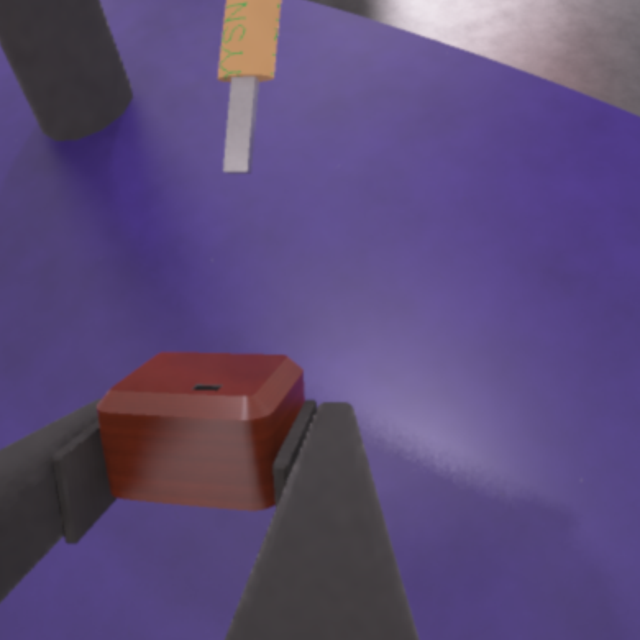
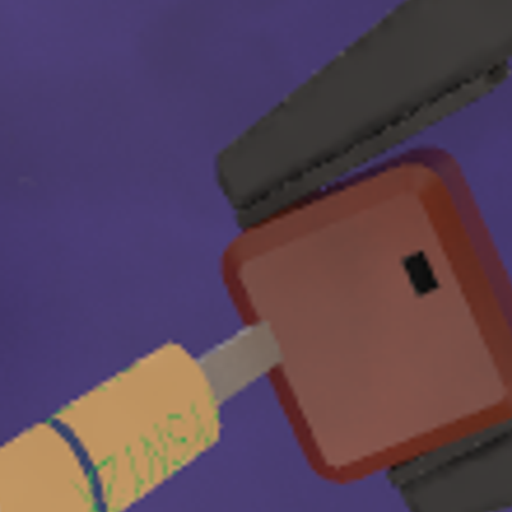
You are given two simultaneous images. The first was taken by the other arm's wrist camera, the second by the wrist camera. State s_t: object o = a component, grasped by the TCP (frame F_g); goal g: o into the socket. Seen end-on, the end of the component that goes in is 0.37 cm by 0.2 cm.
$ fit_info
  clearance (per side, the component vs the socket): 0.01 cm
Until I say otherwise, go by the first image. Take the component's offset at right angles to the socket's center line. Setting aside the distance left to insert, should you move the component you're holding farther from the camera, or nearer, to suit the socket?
Nearer
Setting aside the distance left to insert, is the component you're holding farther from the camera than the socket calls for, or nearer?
Farther
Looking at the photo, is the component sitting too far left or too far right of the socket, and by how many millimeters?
Too far right, 7 mm
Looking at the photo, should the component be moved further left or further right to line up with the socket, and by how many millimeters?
Further left, 7 mm
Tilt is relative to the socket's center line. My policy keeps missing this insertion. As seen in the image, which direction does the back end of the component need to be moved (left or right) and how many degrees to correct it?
Left, 7 degrees
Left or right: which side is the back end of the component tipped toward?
Right
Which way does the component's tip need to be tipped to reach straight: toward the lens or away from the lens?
Away from the lens, by 13°.
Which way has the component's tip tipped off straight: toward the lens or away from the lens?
Toward the lens, by 13°.
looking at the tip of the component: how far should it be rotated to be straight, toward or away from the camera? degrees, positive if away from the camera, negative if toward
+13°
